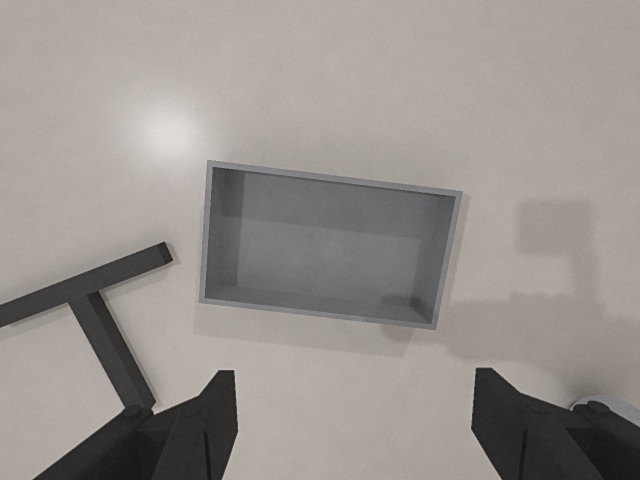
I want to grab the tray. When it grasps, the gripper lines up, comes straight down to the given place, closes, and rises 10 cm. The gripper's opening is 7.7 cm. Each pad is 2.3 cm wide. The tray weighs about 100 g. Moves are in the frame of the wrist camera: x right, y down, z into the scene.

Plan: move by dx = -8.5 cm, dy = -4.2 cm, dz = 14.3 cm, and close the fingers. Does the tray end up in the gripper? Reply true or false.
true

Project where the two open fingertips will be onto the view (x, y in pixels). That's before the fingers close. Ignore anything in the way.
(168, 254) and (272, 253)
